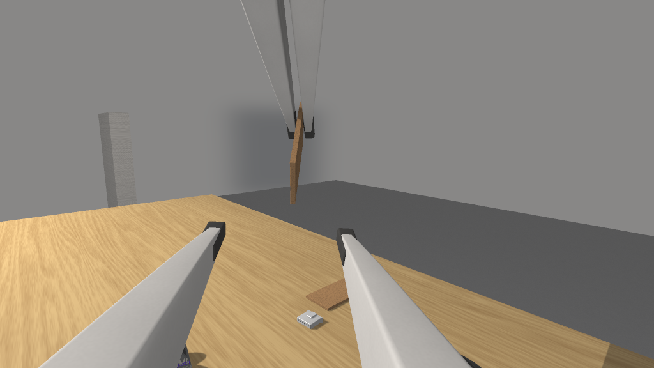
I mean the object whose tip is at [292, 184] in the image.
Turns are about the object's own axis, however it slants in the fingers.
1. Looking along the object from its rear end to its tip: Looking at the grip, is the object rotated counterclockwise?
yes

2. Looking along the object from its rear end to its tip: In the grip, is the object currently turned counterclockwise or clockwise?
counterclockwise

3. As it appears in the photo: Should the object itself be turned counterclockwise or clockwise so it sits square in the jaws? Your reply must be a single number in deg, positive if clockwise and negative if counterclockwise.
-6.5
